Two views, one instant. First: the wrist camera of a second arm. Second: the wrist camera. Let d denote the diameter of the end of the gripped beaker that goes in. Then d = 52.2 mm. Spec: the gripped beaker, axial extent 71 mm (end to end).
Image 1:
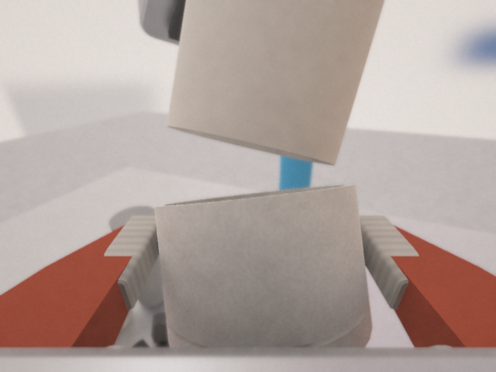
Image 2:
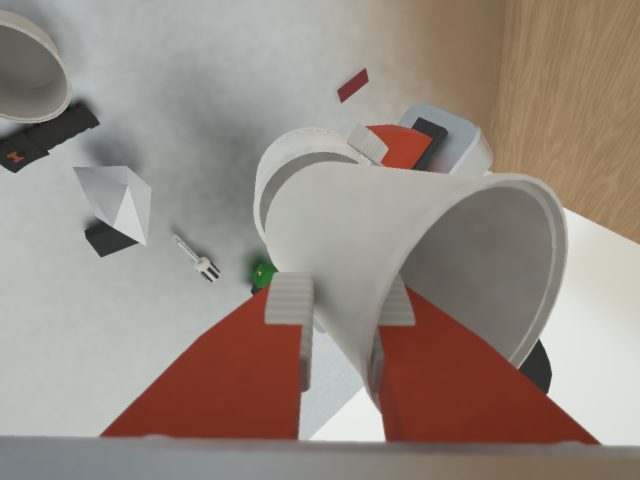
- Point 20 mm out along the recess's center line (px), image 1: [247, 132]
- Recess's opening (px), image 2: [320, 212]
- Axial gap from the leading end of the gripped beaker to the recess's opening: 15.3 mm

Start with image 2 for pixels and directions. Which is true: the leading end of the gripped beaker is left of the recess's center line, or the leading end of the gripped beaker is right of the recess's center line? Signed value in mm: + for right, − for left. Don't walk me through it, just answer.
0.6
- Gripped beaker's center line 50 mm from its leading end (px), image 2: [412, 275]
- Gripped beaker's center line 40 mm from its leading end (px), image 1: [281, 14]
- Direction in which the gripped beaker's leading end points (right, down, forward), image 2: [-0.44, -0.29, 0.85]
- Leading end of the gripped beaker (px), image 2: [327, 227]

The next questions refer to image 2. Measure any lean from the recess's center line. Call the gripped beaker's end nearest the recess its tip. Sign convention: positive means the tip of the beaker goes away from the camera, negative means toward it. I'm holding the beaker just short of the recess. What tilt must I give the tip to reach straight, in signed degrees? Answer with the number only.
-6

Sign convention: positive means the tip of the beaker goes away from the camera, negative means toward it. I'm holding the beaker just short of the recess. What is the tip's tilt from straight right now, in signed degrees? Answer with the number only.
6
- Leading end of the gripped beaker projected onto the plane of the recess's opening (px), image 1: [256, 194]
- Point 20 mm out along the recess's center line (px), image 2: [328, 234]
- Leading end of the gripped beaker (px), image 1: [251, 146]
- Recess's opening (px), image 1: [254, 194]

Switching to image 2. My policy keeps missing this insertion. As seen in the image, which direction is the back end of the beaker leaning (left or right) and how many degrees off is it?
Right, 20 degrees
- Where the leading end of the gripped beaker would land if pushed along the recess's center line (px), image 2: [321, 210]
